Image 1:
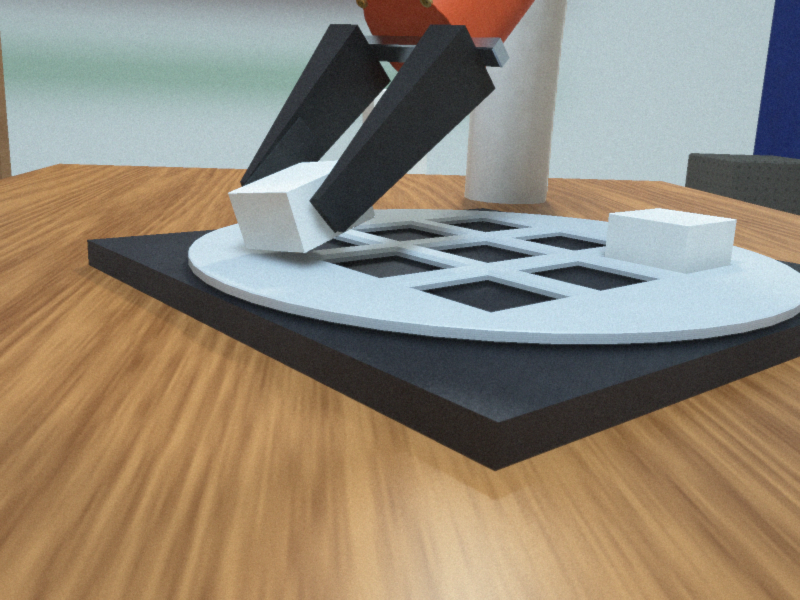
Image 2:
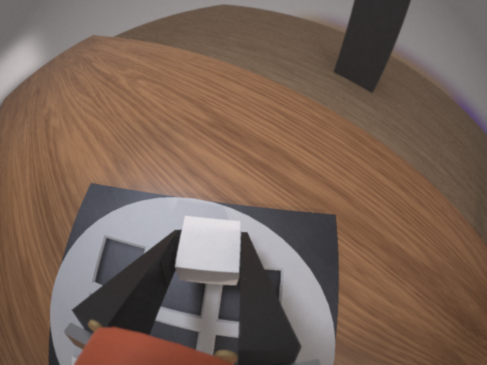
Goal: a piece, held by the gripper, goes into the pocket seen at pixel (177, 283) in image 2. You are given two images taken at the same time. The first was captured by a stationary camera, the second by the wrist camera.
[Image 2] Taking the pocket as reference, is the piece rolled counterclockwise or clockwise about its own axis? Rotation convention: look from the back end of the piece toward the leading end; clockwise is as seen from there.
Counterclockwise
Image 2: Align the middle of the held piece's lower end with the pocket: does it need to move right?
No
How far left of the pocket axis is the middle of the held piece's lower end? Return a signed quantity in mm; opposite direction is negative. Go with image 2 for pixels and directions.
-23.3
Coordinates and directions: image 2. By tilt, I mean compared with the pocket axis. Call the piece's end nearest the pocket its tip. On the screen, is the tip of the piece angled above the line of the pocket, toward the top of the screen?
No
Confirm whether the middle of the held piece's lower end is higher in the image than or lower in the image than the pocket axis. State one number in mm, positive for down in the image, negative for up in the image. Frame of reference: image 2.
-18.0
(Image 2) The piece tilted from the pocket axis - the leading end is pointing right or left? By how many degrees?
Left, 7°
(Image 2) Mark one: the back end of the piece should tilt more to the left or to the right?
left
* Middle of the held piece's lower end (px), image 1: [310, 233]
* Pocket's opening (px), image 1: [389, 260]
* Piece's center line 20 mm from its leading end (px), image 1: [295, 181]
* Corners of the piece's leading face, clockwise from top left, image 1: [246, 249], [315, 215], [375, 216], [305, 253]
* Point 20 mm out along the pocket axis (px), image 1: [391, 206]
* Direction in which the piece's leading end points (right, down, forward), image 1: [0.24, 0.90, 0.35]
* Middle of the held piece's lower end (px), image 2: [209, 258]
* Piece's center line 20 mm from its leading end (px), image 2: [210, 244]
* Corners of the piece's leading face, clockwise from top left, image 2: [187, 234], [236, 239], [236, 285], [179, 280]
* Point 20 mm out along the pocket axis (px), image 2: [167, 281]
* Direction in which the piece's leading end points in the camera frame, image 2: [-0.15, 0.74, 0.66]
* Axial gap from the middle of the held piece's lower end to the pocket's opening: 8.7 mm
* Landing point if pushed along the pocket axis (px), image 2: [211, 261]
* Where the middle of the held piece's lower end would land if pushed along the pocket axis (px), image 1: [310, 256]
